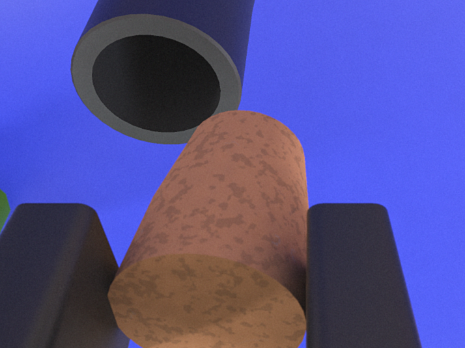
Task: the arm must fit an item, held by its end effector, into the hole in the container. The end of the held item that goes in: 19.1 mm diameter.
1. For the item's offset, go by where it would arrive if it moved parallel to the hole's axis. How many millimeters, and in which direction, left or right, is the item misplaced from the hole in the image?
14.5 mm, right
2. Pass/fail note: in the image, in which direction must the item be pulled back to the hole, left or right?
Left
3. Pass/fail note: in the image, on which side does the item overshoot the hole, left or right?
Right
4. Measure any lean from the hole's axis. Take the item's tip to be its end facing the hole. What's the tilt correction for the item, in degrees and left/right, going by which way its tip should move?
6° left
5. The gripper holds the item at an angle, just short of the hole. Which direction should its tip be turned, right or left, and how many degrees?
Left, 6 degrees
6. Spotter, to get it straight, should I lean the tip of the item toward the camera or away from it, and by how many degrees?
Toward the camera, 4°
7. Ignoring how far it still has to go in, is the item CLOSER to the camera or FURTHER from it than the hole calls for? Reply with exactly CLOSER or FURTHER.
CLOSER
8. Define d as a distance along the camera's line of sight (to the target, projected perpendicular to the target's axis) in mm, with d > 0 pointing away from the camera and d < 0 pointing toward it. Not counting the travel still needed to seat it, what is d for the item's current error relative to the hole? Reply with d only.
-5.3
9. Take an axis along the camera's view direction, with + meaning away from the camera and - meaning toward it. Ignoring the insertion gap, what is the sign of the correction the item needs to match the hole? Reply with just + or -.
+
